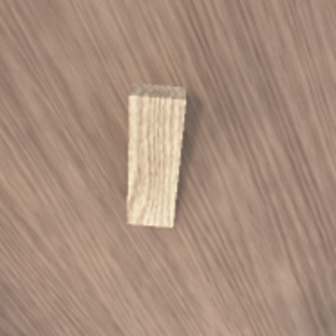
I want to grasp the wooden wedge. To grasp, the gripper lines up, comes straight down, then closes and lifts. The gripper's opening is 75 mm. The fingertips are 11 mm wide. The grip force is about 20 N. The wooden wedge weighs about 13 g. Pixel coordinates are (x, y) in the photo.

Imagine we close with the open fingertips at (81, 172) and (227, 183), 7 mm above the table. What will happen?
It's held firmly, and lifts cleanly.
